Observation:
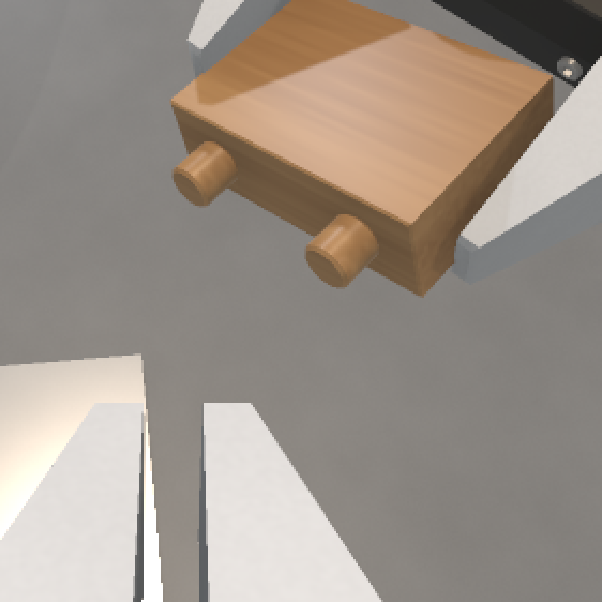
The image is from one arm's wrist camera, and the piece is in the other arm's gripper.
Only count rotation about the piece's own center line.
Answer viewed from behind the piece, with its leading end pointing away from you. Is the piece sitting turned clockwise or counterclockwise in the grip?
Clockwise
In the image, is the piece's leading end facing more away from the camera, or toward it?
Toward
